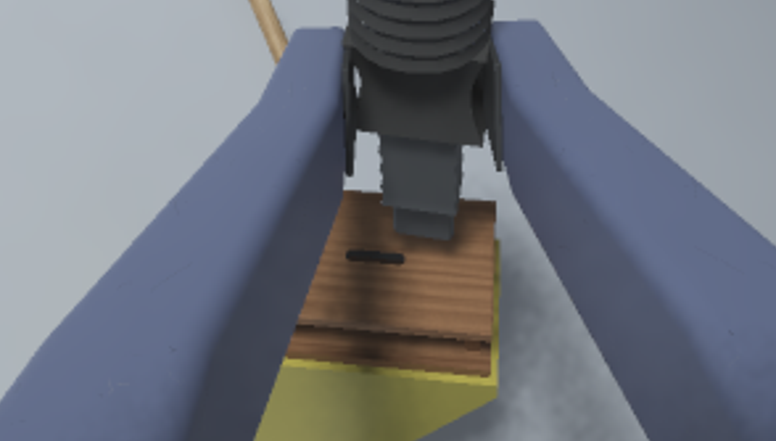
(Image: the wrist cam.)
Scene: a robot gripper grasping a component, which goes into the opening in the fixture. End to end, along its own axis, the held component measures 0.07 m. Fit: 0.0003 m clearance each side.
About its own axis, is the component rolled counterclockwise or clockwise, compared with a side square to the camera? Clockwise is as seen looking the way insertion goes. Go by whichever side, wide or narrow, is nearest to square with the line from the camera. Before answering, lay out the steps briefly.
Across its tip, its midline runs from [395, 228] to [451, 236]
Square to the camera, that would run from [395, 232] to [451, 232]
So it's rolled about 10° clockwise
Answer: Clockwise
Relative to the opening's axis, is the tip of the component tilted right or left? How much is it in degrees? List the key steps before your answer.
Tip at [423, 232]
50 mm back along its center line: [420, 40]
If it were straight, that would be at [420, 40]
The difference has a component of 0.0 px right
At about 6.56 px/mm, that's 0.0 / 6.56 = 0.0 mm
Its tail end leans asin(0.0 / 50) = 0° that way
Answer: 0°
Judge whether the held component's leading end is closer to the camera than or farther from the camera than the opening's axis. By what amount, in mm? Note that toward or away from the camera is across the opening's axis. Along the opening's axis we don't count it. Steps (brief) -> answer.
Tip at [423, 232], opening at [375, 257]
Gap along the axis ≈ 11.0 mm
Pushed straight in, it lands at [424, 266]
Its miss has a component of 11.6 px closer to the camera
Scale that way ≈ 4.79 px/mm
Offset = 11.6 / 4.79 = 2.4 mm
Answer: Closer, 2.4 mm
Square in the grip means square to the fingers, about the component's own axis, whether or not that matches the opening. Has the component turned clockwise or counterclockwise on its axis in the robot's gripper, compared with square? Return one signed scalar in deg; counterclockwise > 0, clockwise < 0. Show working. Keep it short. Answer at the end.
Across its tip, its midline runs from [395, 228] to [451, 236]
Square in the fingers, that would run from [395, 233] to [451, 231]
So it's rolled about 12° clockwise
Answer: -12
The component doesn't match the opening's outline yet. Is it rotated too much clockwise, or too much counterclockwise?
It's rotated too much clockwise.
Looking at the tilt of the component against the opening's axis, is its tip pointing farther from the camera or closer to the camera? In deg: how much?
0°
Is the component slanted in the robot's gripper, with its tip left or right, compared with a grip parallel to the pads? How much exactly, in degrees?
0°
